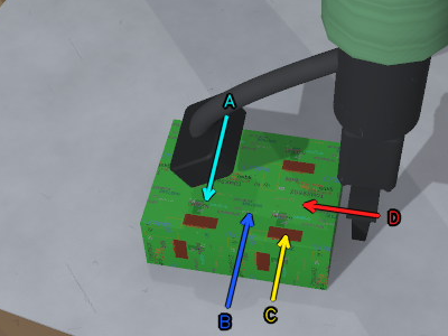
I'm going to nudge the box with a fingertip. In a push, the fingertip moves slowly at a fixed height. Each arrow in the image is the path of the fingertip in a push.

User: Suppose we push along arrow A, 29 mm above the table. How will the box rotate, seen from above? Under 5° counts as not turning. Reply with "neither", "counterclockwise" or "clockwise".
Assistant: counterclockwise
